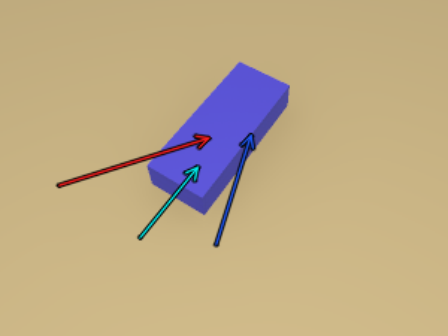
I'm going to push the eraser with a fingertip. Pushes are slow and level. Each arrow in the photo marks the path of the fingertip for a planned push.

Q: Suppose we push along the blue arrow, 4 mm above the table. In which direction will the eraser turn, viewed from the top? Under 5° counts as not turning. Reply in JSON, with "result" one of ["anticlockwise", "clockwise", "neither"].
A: {"result": "neither"}
